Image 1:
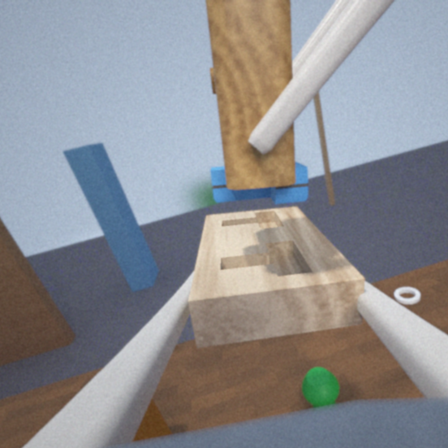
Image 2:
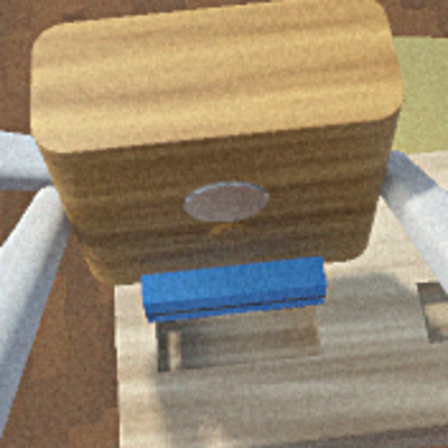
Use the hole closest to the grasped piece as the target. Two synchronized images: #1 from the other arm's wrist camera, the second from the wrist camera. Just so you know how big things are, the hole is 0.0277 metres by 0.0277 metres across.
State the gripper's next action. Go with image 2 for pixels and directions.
It's lined up and straight, so push it straight in.
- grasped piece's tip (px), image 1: (256, 196)
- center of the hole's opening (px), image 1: (261, 258)
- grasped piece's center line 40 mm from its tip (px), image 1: (245, 45)
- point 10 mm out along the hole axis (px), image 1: (259, 231)
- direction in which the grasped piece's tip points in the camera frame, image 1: [0.06, 0.93, 0.37]
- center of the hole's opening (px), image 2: (231, 285)
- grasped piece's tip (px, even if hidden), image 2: (227, 236)
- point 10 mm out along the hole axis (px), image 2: (229, 264)
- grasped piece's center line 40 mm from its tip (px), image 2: (216, 99)
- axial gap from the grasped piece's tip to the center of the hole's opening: 21.5 mm
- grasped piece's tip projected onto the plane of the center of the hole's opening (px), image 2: (231, 285)
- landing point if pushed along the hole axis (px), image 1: (261, 258)
